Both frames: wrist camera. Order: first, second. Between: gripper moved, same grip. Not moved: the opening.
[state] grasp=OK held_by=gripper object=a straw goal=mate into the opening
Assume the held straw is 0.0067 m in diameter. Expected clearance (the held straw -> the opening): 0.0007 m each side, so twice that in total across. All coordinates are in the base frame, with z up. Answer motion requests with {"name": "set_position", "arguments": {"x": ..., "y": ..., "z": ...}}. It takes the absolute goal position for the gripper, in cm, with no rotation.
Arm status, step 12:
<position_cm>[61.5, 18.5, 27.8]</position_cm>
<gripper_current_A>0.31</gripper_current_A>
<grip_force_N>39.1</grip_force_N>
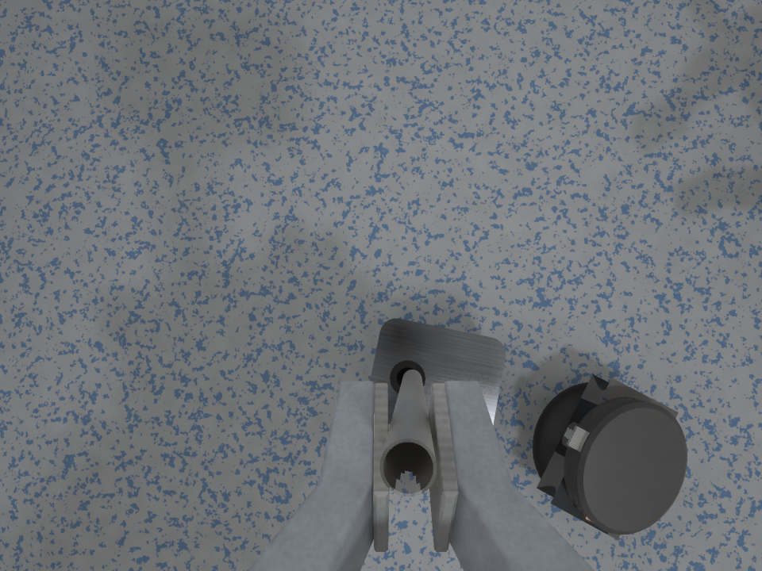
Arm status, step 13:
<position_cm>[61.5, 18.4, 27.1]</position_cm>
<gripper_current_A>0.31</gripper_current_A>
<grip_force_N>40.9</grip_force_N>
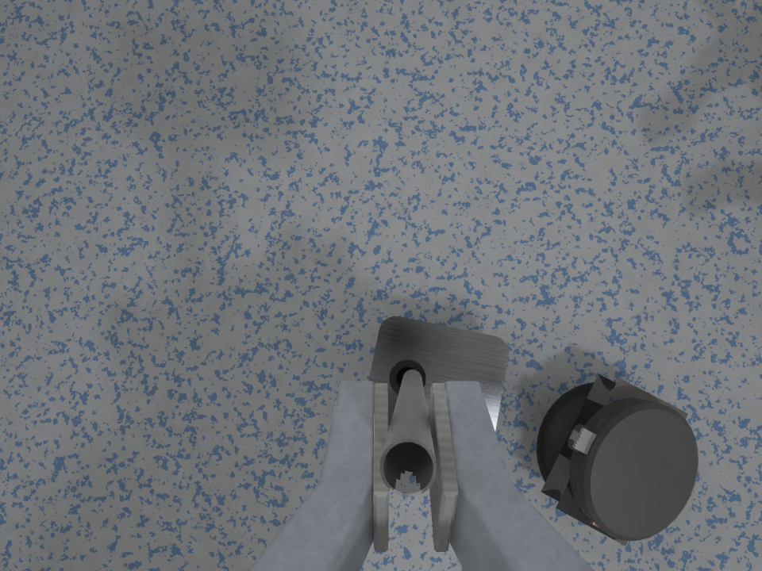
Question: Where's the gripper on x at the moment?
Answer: 61.5 cm
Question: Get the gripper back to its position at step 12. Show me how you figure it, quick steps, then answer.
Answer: Now at [61.5, 18.4, 27.1]
Move by [0.0, 0.1, 0.7]
x: 61.5 + 0.0 = 61.5
y: 18.4 + 0.1 = 18.5
z: 27.1 + 0.7 = 27.8
Answer: {"name": "set_position", "arguments": {"x": 61.5, "y": 18.5, "z": 27.8}}
